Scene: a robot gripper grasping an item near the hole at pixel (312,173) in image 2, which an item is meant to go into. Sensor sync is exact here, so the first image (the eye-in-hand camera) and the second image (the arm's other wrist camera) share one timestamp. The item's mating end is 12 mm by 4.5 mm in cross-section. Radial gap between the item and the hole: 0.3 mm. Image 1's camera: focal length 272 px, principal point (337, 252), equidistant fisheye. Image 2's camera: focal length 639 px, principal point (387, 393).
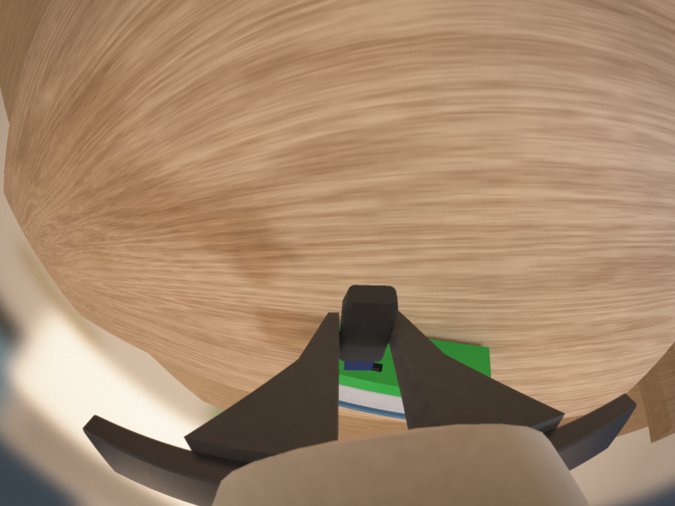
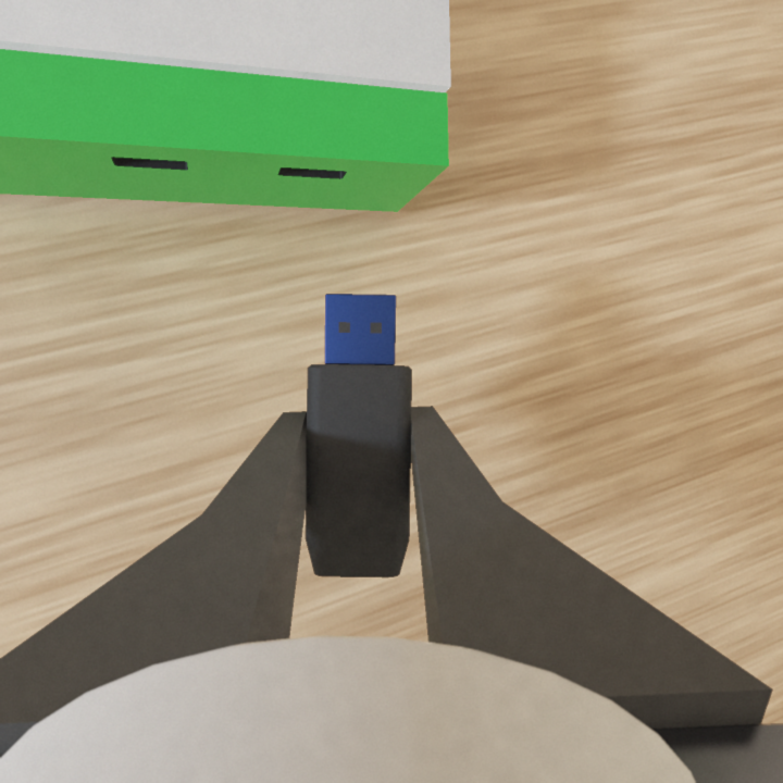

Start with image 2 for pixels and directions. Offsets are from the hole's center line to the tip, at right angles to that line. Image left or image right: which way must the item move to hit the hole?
Image left
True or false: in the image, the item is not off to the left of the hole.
True
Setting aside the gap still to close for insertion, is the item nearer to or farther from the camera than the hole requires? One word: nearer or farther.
nearer
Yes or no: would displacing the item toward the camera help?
No
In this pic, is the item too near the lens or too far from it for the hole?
Too near
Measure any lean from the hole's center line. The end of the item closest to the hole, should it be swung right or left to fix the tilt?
It should be swung left.
